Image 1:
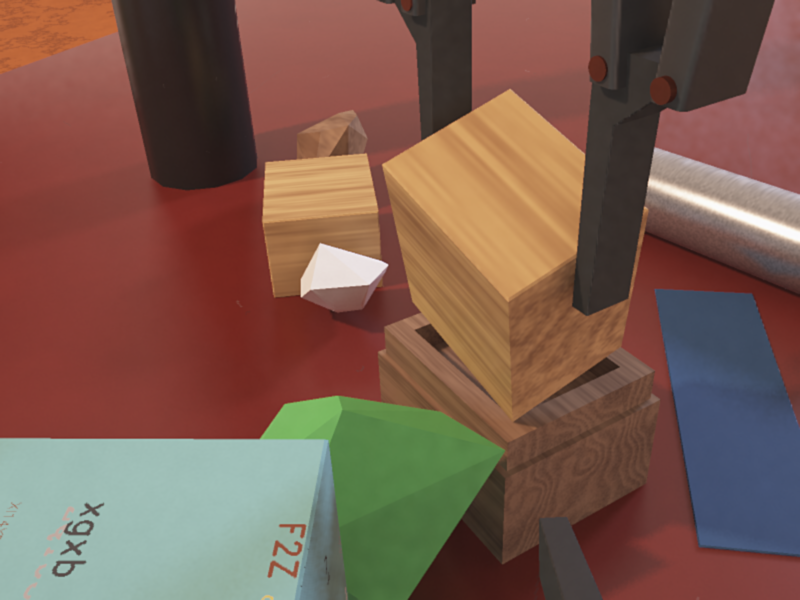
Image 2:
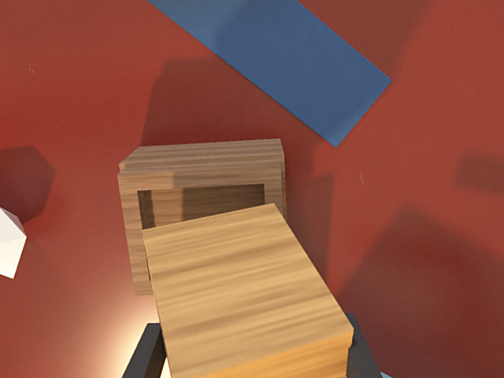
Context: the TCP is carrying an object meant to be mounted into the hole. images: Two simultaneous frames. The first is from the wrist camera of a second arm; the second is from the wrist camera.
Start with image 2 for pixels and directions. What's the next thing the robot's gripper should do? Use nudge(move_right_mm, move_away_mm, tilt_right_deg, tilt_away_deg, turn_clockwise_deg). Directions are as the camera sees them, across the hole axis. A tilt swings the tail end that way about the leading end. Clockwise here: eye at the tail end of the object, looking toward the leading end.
nudge(-5.2, -2.3, -22, -11, 0)
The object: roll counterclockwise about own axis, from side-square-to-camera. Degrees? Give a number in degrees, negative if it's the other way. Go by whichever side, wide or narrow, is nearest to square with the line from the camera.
-12
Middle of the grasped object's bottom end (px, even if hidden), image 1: x=513, y=324
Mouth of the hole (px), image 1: x=513, y=347
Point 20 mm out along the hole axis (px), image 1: x=515, y=292
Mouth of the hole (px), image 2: x=204, y=233
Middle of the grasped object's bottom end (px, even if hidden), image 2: x=213, y=254
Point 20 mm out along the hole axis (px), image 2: x=198, y=254
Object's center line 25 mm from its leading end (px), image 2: x=231, y=301
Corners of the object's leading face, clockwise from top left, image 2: x=143, y=230, x=272, y=203, x=271, y=275, x=156, y=303
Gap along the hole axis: 1.3 cm
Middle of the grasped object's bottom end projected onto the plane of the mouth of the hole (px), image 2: x=215, y=241
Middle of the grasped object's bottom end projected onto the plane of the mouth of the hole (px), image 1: x=511, y=359
